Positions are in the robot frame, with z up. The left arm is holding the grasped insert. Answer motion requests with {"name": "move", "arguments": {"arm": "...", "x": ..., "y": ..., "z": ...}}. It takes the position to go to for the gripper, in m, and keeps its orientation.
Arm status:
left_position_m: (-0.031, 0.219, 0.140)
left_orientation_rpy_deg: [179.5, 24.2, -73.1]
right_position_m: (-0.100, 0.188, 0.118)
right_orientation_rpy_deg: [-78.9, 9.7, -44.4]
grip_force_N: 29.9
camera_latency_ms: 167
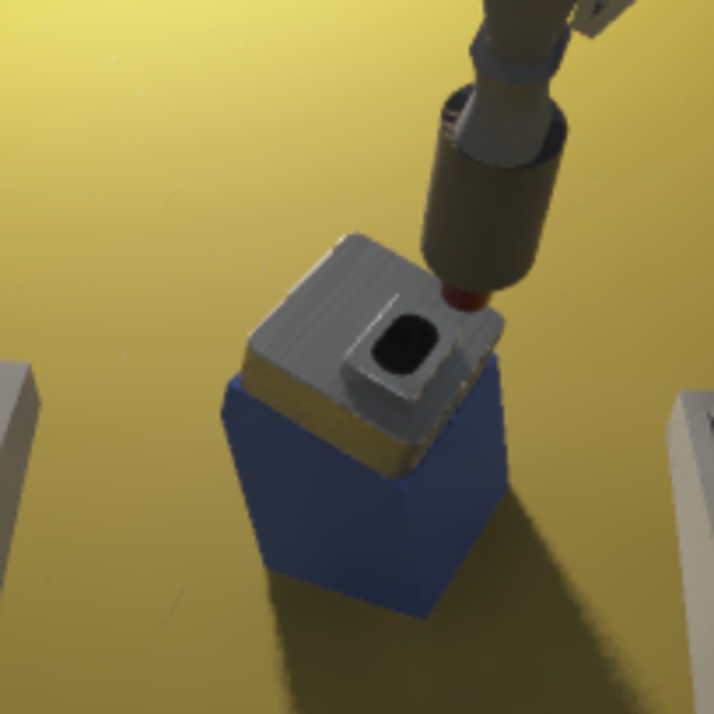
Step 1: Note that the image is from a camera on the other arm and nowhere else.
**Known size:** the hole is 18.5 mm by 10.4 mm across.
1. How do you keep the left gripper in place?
{"name": "move", "arguments": {"arm": "left", "x": -0.031, "y": 0.219, "z": 0.140}}

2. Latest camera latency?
167 ms
